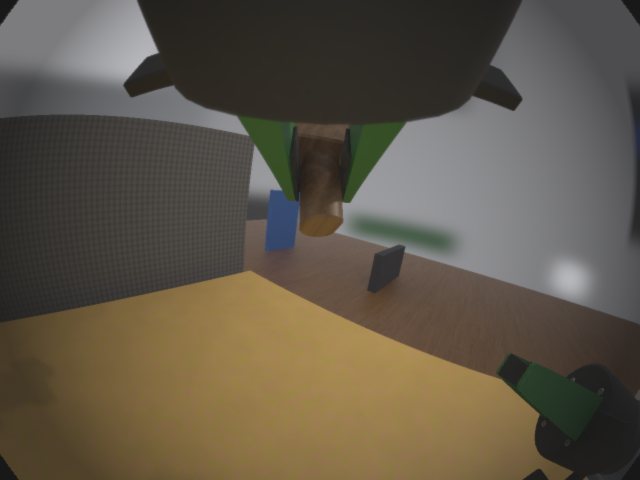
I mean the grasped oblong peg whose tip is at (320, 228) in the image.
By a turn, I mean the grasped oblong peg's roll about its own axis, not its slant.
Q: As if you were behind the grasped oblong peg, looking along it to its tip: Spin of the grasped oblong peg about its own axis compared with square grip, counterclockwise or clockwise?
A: counterclockwise
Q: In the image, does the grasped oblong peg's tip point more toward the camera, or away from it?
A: toward
